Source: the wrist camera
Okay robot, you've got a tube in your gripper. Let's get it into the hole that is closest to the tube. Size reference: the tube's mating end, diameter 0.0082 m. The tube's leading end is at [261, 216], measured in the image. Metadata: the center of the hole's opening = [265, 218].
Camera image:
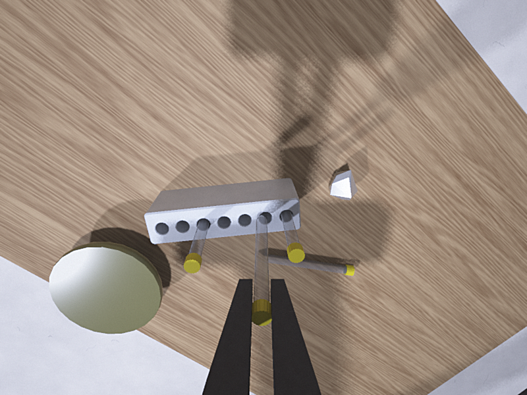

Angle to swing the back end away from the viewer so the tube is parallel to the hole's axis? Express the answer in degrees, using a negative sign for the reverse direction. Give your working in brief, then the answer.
If it were straight, the tube would be seen about 26° from end-on
It's seen about 30° from end-on
Its back end leans 30 - 26 = 4° away from the viewer, so its tip points toward the viewer
=> -4
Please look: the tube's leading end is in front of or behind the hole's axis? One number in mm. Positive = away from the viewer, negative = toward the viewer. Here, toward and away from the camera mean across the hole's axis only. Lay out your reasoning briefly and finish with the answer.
Tip at [261, 216], hole at [265, 218]
Gap along the axis ≈ 1.8 mm
Pushed straight in, it lands at [261, 215]
Its miss has a component of 3.5 px toward the viewer
Scale that way ≈ 1.16 px/mm
Offset = 3.5 / 1.16 = 3.0 mm
=> -3.0
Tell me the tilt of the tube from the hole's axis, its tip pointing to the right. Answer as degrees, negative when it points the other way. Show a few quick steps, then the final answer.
Tip at [261, 216]
50 mm back along its center line: [261, 256]
If it were straight, that would be at [264, 252]
The difference has a component of 3.6 px to the left
At about 1.61 px/mm, that's 3.6 / 1.61 = 2.2 mm
Its back end leans asin(2.2 / 50) = 3° that way, so its tip points to the right
=> +3
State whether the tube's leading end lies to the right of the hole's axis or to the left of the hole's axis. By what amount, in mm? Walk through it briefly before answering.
Tip at [261, 216], hole at [265, 218]
Gap along the axis ≈ 1.8 mm
Pushed straight in, it lands at [261, 215]
Its miss has a component of 4.0 px to the left
Scale that way ≈ 1.3 px/mm
Offset = 4.0 / 1.3 = 3.1 mm
=> Left, 3.1 mm
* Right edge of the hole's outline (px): [272, 217]
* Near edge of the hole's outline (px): [265, 212]
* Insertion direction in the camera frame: [-0.04, -0.38, 0.92]
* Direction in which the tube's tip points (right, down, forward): [0.00, -0.44, 0.90]
